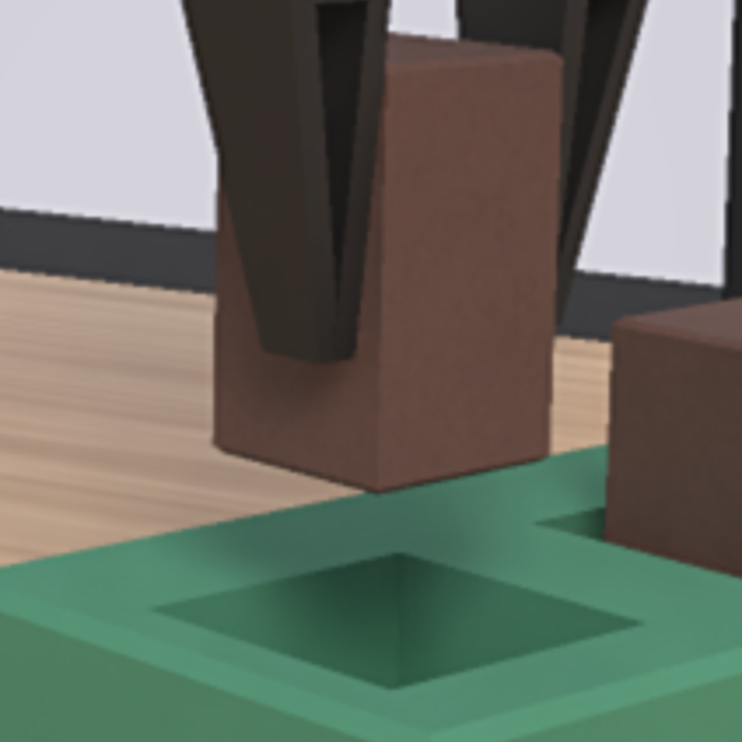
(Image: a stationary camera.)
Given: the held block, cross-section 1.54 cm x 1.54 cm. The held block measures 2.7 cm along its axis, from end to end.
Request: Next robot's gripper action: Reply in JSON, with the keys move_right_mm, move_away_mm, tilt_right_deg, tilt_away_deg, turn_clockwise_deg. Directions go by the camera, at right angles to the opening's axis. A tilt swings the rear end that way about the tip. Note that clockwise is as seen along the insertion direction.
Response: {"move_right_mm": 1.2, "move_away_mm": -1.3, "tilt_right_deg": 0, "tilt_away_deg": 0, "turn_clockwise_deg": 0}
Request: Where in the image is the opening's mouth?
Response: (396, 616)
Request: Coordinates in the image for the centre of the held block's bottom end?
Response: (381, 457)
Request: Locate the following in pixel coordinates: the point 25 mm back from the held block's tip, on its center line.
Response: (389, 71)
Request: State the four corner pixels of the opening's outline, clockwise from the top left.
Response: (145, 608), (400, 552), (648, 623), (391, 690)
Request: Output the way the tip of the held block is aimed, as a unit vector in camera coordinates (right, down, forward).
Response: [-0.02, 0.99, 0.15]
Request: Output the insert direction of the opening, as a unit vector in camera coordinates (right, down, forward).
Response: [-0.02, 0.99, 0.15]
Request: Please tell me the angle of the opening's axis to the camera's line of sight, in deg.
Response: 74°
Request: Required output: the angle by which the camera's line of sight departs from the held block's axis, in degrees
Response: 77°
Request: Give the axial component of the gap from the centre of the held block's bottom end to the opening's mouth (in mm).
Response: 10 mm
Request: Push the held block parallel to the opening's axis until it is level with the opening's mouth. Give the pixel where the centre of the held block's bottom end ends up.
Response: (377, 610)
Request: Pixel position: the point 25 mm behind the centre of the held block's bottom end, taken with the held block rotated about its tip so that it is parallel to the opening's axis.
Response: (389, 71)
